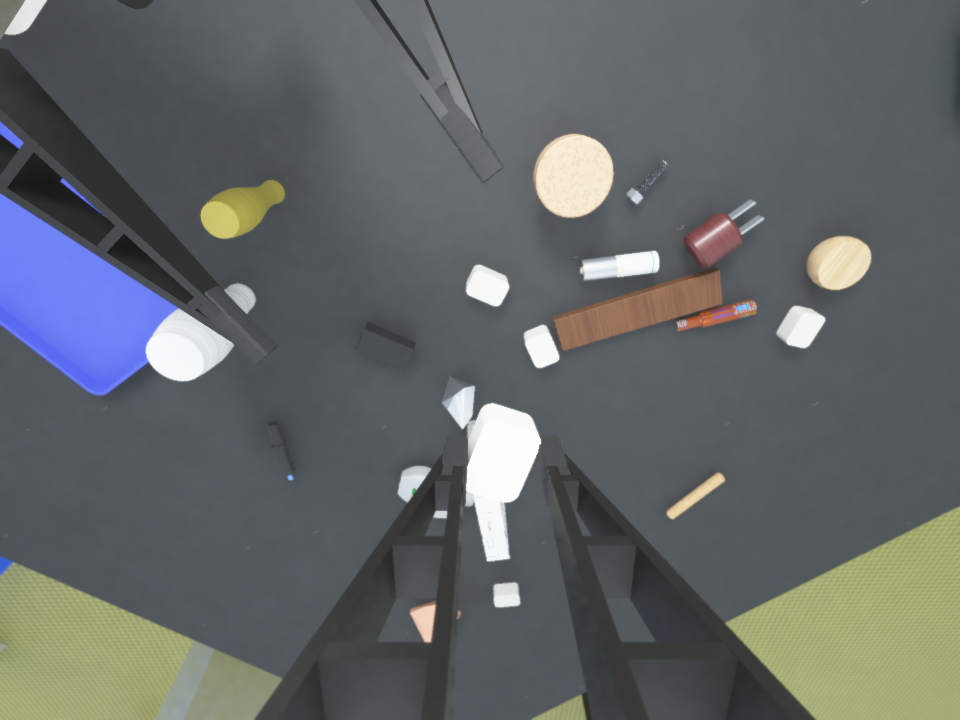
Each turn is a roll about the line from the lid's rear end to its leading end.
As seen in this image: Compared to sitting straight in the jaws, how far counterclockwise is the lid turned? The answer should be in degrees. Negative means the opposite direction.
-20.3
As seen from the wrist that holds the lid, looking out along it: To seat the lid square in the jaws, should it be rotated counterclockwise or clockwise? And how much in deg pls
20.3° counterclockwise
